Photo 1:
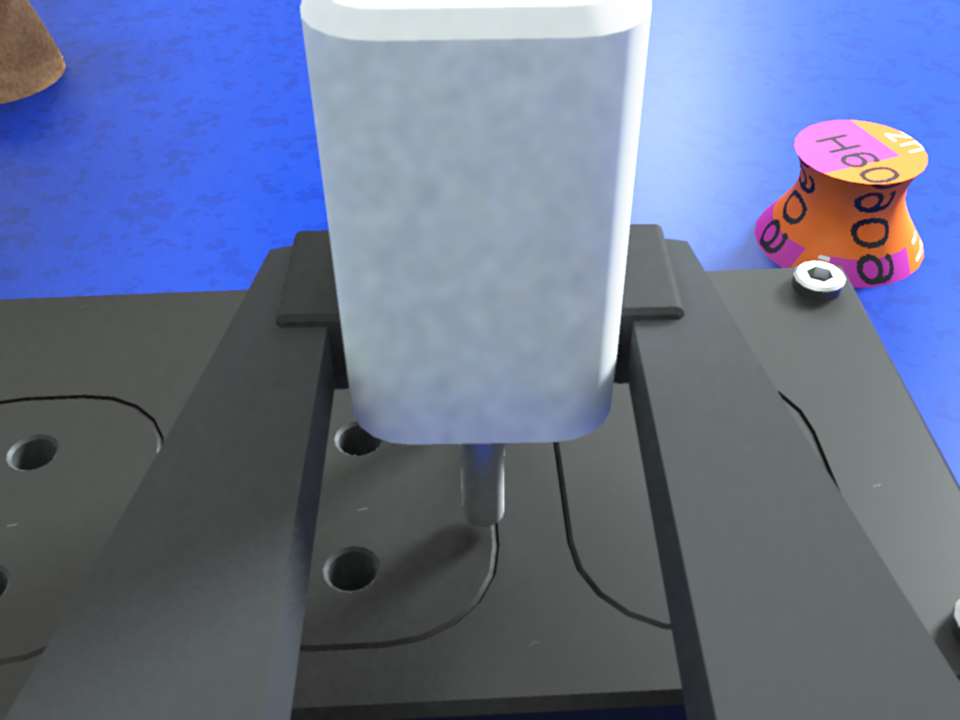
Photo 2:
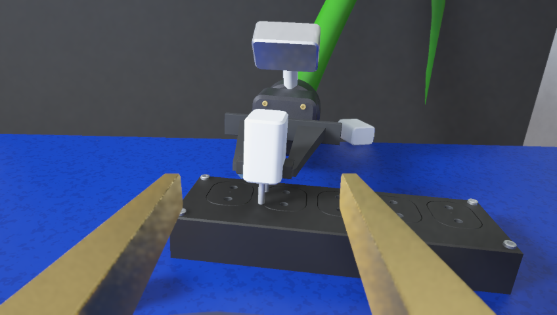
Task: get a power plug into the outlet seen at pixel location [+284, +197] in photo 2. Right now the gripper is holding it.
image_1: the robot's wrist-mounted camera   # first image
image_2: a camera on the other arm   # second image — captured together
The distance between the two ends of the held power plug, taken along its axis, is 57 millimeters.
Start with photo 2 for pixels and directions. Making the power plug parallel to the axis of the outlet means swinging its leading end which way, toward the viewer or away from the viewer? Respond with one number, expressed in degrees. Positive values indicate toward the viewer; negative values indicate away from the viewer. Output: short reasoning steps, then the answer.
If it were straight, the power plug would be seen about 64° from end-on
It's seen about 64° from end-on
Its top leans 64 - 64 = 0°
Answer: 0
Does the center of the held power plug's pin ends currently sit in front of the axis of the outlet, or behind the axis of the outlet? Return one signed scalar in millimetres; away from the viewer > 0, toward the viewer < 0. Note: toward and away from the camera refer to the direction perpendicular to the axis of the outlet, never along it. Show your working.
Photo 2: leading end at (263, 197), outlet at (284, 197)
Photo 1: leading end at (482, 449), outlet at (356, 499)
Let g be the gap along the axis, d the offset away from photo 2's camera, and s the offset to the right in photo 2
s ≈ -14.5 mm
In photo 2 it looks -0.7 mm out along the axis: 0.9 g + 0.44 d + 0.01 s = -0.7
In photo 1 it looks 3.3 mm out along the axis: 0.67 g - 0.74 d + 0.05 s = 3.3
Solving: g = 1.4 mm, d = -4.2 mm
Answer: -4.2
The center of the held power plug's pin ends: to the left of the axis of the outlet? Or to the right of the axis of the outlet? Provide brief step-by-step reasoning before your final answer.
Leading end at (263, 197), outlet at (284, 197)
Gap along the axis ≈ 1.5 mm
Pushed straight in, it lands at (263, 199)
Its miss has a component of 21.2 px to the left
Scale that way ≈ 1.46 px/mm
Offset = 21.2 / 1.46 = 14.5 mm
Answer: left
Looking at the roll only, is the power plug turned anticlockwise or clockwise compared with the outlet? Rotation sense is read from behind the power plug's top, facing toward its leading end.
clockwise
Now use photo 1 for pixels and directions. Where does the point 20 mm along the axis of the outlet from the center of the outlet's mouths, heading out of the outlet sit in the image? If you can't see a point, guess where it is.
(336, 361)
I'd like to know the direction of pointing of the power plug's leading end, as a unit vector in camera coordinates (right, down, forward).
[0.01, 0.75, 0.66]
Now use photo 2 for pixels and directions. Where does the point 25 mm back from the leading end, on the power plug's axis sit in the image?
(265, 162)
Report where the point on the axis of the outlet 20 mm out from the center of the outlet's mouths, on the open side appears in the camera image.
(286, 171)
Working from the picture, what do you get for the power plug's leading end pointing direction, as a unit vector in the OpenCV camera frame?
[-0.06, 0.94, 0.33]
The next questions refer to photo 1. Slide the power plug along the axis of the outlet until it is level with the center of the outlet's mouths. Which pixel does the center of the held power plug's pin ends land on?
(482, 458)
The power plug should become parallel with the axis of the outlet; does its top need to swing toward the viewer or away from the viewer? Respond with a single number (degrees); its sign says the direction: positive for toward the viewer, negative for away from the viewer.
-1
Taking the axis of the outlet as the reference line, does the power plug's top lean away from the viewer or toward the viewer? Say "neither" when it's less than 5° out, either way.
neither
